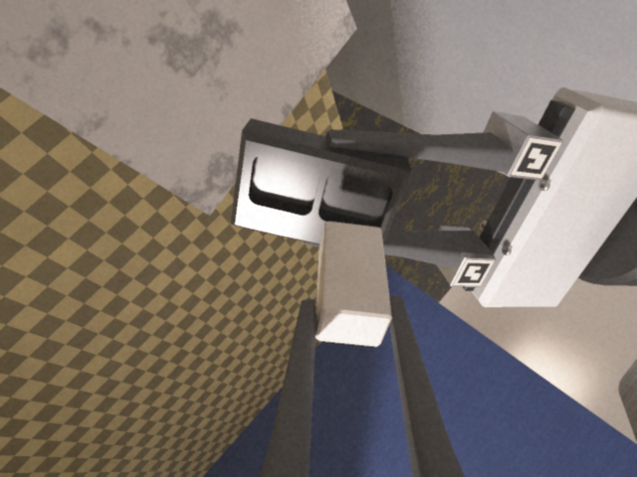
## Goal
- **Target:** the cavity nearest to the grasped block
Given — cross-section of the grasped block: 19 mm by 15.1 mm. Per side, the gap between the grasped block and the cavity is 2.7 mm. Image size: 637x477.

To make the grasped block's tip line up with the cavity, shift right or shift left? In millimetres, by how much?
1.3 mm right
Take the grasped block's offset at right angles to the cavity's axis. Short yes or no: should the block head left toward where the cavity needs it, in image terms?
No
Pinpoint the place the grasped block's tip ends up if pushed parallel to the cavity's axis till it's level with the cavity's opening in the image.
[350, 215]
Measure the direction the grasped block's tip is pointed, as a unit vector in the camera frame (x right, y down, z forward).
[0.03, -0.69, 0.73]
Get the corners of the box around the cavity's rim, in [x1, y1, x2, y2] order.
[316, 170, 395, 234]
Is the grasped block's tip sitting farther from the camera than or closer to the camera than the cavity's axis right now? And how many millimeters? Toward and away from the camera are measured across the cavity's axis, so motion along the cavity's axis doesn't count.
5.1 mm farther
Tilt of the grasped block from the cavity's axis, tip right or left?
Left
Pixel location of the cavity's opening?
[354, 203]
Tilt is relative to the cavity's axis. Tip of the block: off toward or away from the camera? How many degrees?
Toward, 11°
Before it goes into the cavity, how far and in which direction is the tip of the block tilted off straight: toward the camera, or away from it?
11° toward the camera
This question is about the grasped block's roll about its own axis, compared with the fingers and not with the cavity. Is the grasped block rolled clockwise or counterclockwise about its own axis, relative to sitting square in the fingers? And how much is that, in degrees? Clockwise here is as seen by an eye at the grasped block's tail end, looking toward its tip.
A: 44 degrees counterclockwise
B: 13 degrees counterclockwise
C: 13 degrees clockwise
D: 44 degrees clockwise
C
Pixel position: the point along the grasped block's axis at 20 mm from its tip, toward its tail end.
[350, 284]
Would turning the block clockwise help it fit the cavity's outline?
Yes.
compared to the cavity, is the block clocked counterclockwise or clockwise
counterclockwise
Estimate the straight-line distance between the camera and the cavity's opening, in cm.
15.4 cm
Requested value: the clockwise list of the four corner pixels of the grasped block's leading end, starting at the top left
[326, 221], [379, 227], [370, 256], [321, 250]
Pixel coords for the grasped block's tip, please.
[349, 239]
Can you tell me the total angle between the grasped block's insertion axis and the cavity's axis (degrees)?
11
